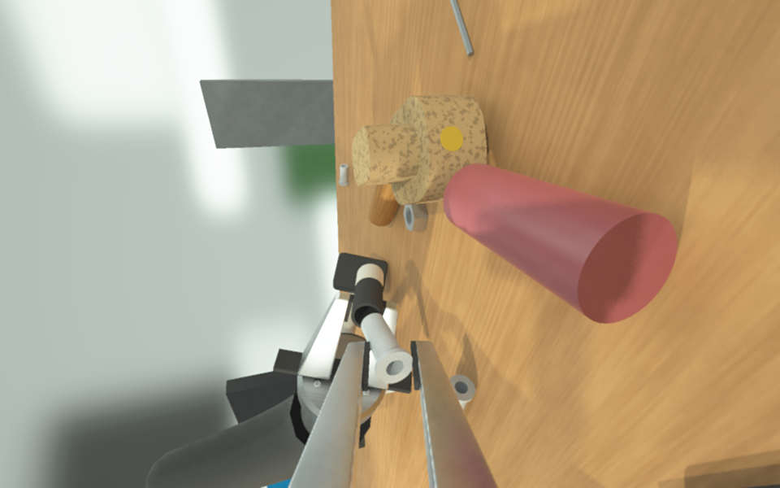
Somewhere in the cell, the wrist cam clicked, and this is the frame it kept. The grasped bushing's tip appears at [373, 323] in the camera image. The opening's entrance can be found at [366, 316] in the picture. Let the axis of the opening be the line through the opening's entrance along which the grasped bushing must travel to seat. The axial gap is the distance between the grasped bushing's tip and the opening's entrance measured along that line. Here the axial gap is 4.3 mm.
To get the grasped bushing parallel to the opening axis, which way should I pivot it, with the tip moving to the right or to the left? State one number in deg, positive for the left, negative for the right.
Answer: -19
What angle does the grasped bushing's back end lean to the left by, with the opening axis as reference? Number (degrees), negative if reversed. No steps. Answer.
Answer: -19
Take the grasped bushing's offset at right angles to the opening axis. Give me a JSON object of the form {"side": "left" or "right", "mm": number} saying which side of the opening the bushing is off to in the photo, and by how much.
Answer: {"side": "right", "mm": 3}
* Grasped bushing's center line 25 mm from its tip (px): [391, 361]
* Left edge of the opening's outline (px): [354, 315]
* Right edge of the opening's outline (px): [379, 317]
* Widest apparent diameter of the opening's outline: 25 px
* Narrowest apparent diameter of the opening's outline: 21 px
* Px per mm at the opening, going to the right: 2.2
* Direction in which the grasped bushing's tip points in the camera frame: [-0.33, -0.39, 0.86]
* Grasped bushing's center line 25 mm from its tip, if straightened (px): [370, 364]
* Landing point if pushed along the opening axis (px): [373, 317]
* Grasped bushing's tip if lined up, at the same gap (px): [366, 322]
